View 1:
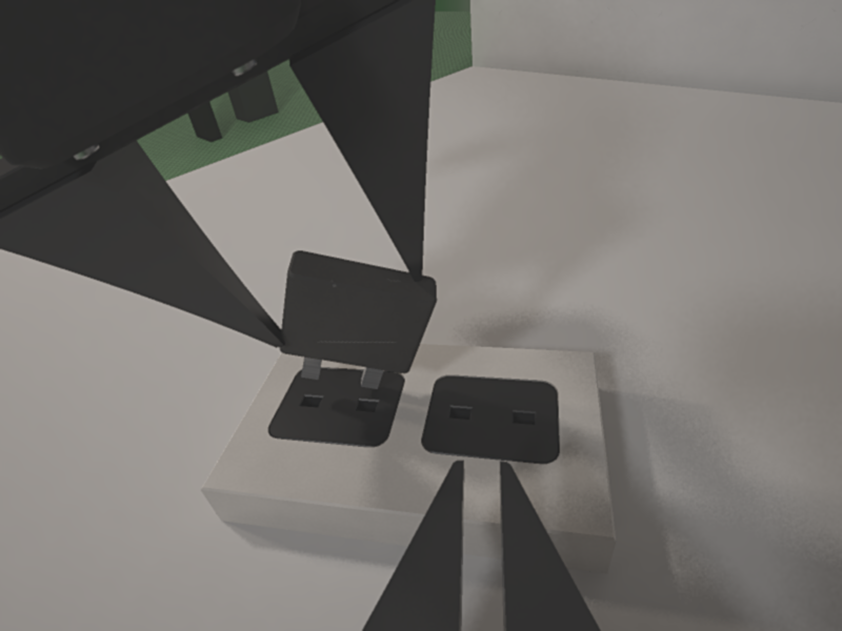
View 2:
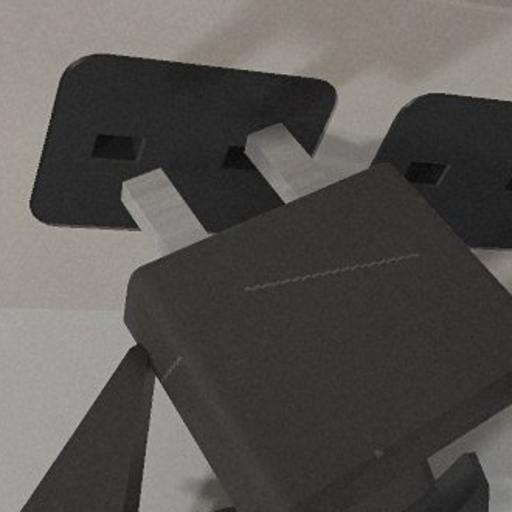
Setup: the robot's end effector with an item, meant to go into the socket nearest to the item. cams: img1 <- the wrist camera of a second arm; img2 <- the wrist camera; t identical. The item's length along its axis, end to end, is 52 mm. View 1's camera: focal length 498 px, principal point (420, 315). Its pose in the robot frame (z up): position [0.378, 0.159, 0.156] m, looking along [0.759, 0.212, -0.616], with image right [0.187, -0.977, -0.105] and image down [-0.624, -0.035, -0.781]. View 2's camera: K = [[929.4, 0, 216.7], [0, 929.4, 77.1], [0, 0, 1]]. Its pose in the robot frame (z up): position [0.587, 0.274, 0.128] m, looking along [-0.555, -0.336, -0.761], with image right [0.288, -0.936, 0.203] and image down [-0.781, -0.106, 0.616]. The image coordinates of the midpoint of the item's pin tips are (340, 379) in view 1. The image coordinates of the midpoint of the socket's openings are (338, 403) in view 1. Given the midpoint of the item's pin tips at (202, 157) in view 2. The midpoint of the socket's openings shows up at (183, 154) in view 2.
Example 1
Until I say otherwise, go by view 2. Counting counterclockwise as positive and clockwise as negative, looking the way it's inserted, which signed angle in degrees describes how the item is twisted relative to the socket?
12°

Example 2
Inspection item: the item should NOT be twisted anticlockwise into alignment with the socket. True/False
True

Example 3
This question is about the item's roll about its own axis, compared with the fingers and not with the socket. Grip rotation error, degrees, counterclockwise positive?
-16°

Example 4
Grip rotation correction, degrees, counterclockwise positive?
+16°

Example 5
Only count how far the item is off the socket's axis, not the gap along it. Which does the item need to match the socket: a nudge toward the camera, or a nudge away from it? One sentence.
It needs a nudge away from the camera.

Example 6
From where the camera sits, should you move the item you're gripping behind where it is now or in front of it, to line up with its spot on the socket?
Behind

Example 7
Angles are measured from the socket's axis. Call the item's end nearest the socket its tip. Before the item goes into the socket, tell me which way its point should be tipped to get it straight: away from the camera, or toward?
Away

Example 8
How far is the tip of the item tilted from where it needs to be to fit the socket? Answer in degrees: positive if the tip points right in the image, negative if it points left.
-18°

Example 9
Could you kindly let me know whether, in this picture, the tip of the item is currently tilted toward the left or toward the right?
The tip is tilted toward the left.

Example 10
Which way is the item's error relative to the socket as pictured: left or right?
Right

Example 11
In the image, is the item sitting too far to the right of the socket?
Yes
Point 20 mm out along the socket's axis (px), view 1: (326, 364)
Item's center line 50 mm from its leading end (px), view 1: (364, 280)
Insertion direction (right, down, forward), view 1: [0.11, 0.78, 0.62]
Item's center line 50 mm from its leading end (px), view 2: (412, 435)
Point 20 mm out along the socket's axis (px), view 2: (207, 248)
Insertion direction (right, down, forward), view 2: [-0.20, -0.62, 0.76]
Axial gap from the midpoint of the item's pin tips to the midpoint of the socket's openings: 6.7 mm
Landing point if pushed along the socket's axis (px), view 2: (194, 128)
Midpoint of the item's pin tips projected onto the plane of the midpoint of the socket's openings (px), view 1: (343, 392)

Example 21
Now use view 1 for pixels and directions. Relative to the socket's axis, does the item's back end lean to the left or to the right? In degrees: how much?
Right, 18 deg
